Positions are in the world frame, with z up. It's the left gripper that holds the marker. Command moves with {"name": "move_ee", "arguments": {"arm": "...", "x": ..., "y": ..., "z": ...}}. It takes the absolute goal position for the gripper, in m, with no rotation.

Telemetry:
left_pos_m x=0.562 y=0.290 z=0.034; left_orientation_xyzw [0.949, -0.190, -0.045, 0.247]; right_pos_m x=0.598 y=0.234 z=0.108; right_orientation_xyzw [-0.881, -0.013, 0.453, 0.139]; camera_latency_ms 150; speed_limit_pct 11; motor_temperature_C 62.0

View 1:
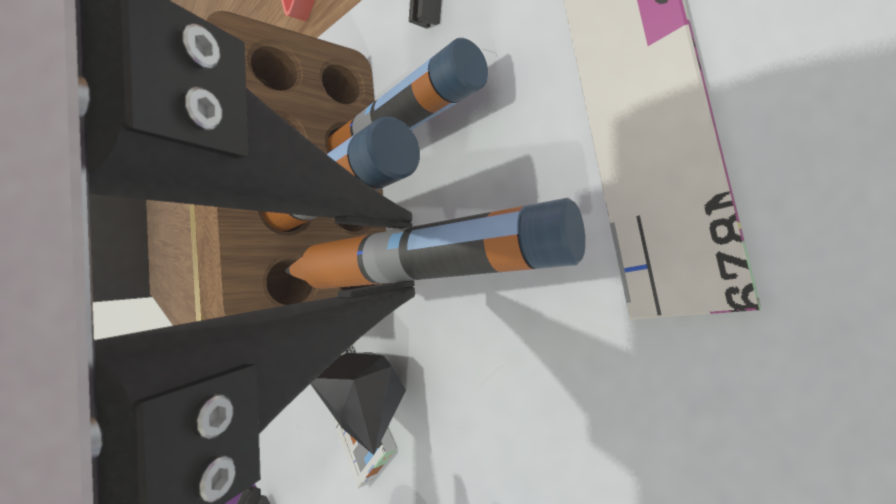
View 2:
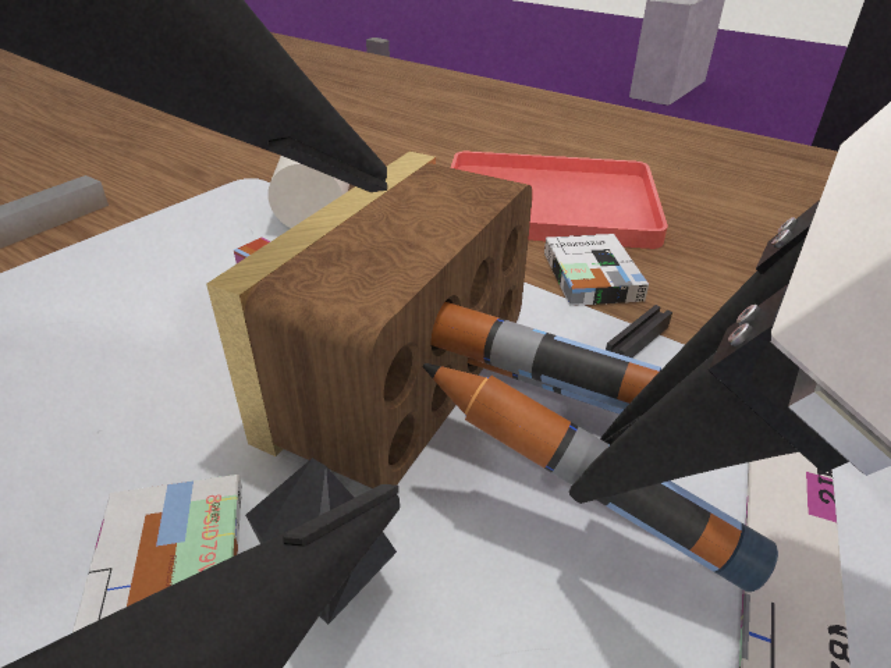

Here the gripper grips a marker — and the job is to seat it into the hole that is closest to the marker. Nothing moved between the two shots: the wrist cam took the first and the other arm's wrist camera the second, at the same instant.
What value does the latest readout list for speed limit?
11%
